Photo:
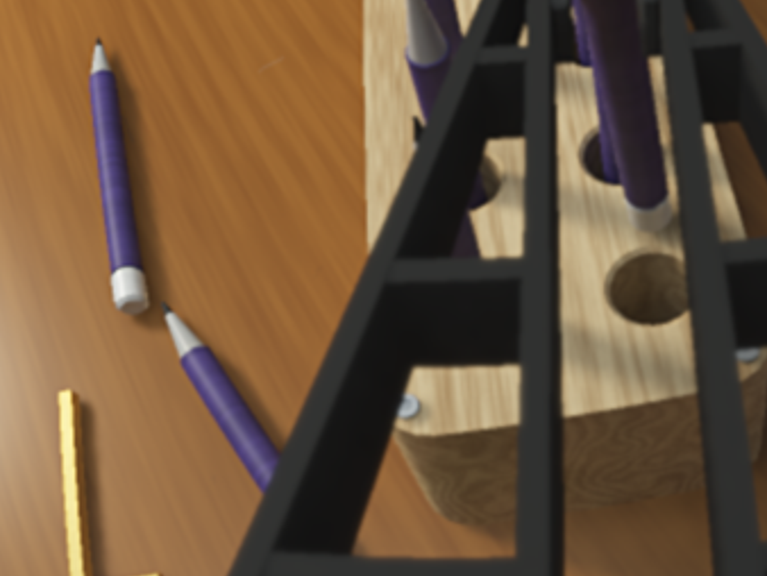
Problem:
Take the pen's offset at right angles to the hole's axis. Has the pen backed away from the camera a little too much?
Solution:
Yes
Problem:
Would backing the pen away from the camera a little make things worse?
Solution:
Yes
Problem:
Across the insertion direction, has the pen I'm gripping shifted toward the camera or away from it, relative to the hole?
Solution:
It has shifted away from the camera.
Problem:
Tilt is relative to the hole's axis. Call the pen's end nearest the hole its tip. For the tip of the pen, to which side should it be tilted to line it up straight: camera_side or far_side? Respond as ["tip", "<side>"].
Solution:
["tip", "camera_side"]
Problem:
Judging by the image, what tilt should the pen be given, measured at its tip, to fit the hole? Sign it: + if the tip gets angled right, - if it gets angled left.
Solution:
-3°
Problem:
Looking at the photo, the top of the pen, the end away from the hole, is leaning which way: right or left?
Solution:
left
